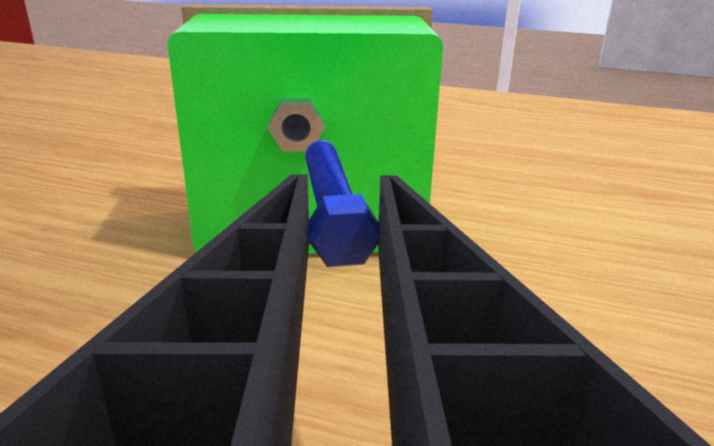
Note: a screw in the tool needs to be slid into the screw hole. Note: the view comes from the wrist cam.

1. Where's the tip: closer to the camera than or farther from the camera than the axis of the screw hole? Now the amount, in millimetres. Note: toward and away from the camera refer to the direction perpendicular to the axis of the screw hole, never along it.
Closer, 5.2 mm

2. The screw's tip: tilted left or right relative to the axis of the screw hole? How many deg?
Left, 6 deg

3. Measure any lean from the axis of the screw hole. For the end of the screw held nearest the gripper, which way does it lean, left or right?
right
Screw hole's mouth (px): (296, 128)
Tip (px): (320, 154)
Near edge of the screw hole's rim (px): (296, 114)
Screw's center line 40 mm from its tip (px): (344, 232)
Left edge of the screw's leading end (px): (305, 154)
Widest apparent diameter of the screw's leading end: 31 px
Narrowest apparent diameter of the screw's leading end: 29 px
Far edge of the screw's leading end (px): (319, 168)
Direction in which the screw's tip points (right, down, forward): [-0.17, -0.47, 0.87]
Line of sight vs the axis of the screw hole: 19 deg
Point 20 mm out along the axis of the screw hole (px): (293, 151)

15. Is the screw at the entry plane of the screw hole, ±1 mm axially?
No
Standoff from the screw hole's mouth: 34.4 mm
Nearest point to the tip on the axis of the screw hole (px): (291, 172)
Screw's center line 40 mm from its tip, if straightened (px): (321, 231)
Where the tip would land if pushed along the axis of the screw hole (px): (320, 112)
